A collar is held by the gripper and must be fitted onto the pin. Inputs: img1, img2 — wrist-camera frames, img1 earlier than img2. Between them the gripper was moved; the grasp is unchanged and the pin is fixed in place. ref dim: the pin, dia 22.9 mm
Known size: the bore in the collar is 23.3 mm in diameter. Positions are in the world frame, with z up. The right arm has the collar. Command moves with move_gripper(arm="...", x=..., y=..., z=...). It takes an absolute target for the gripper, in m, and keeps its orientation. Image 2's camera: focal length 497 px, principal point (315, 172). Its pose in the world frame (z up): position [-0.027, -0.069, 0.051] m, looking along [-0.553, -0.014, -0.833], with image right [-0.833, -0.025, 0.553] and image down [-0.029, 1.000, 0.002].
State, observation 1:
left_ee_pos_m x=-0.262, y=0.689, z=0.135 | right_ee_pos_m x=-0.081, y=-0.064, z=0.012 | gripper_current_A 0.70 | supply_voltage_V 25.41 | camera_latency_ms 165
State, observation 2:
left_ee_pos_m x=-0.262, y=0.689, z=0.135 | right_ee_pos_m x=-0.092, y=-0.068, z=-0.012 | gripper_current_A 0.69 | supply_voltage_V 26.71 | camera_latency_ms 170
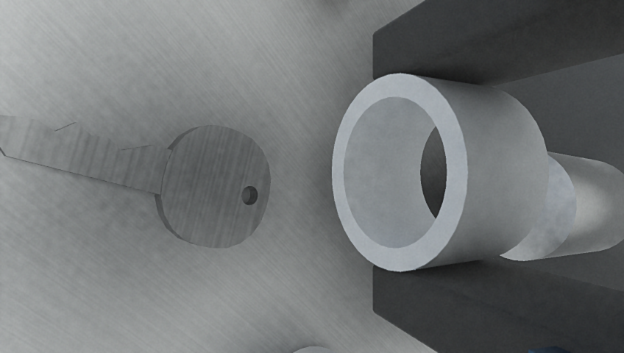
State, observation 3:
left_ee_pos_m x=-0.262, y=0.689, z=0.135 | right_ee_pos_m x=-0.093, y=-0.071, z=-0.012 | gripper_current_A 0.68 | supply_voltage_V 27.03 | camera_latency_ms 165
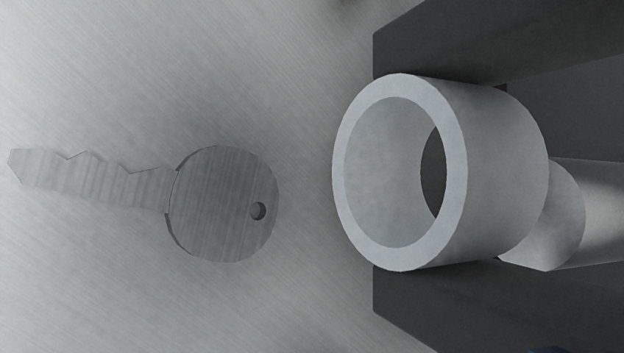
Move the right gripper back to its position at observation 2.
move_gripper(arm="right", x=-0.092, y=-0.068, z=-0.012)
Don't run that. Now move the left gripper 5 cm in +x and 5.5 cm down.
move_gripper(arm="left", x=-0.212, y=0.689, z=0.080)
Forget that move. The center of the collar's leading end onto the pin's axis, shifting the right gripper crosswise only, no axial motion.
move_gripper(arm="right", x=-0.093, y=-0.063, z=-0.012)
